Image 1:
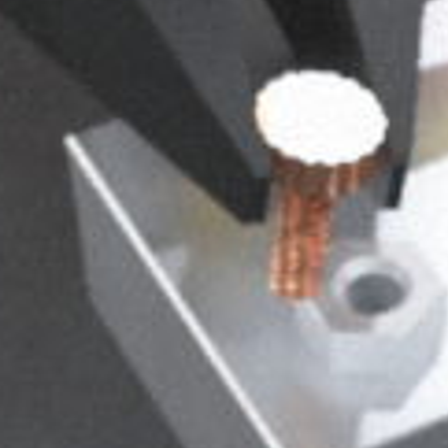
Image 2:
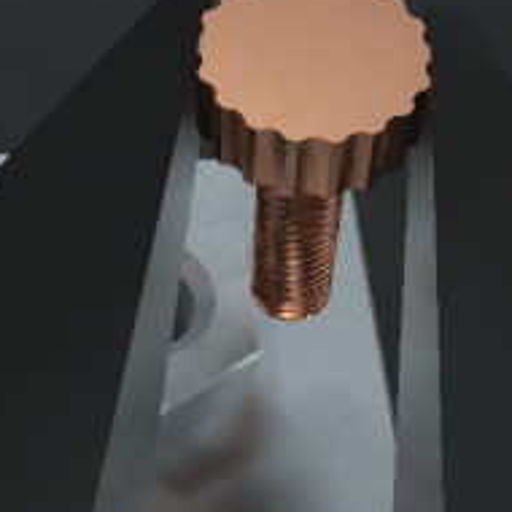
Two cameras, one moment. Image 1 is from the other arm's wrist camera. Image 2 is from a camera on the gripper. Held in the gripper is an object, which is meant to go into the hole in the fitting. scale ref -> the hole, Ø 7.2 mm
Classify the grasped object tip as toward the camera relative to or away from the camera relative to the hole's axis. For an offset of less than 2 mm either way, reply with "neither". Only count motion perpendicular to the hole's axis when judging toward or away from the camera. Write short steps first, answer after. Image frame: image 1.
Image 1: tip at (293, 285), hole at (372, 286)
Image 2: tip at (290, 288), hole at (150, 295)
Let g be the gap along the axis, d the offset away from image 1's camera, and s the offset to the right in image 1
s ≈ -9.4 mm
In image 1 it looks 0.3 mm out along the axis: 0.7 g + 0.72 d + 0.02 s = 0.3
In image 2 it looks 3.0 mm out along the axis: 0.52 g - 0.84 d + 0.15 s = 3.0
Solving: g = 3.7 mm, d = -2.9 mm
So: Toward
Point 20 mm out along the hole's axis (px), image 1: (370, 161)
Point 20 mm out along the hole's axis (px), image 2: (192, 134)
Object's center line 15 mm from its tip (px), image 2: (303, 160)
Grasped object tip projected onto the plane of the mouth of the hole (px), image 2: (280, 313)
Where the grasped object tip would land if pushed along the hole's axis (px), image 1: (294, 307)
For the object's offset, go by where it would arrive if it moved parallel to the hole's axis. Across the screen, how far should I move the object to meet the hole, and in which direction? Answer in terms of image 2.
9.6 mm to the left
